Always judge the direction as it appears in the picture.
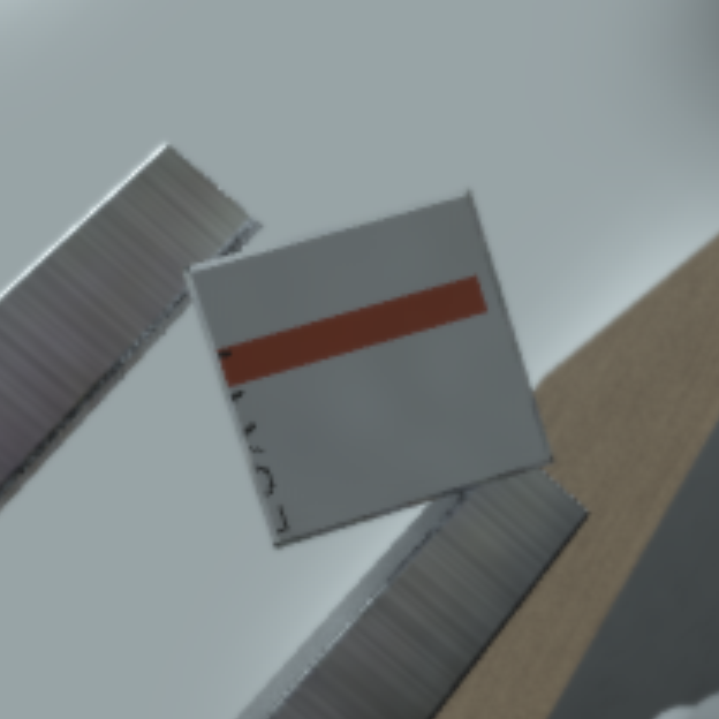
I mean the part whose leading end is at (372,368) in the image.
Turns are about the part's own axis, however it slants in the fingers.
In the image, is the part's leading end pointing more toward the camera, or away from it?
toward
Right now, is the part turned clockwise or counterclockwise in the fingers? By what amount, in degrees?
clockwise, 31°
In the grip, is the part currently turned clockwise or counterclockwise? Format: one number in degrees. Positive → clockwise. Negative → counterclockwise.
31
